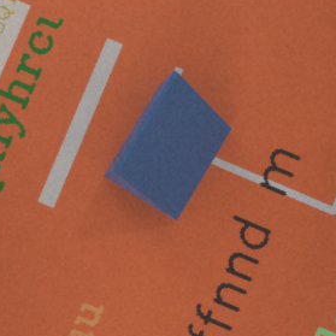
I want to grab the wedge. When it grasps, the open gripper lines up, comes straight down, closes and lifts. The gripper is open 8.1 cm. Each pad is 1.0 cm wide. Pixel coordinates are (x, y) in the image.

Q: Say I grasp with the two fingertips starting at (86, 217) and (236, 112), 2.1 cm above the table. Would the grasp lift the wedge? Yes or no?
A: No
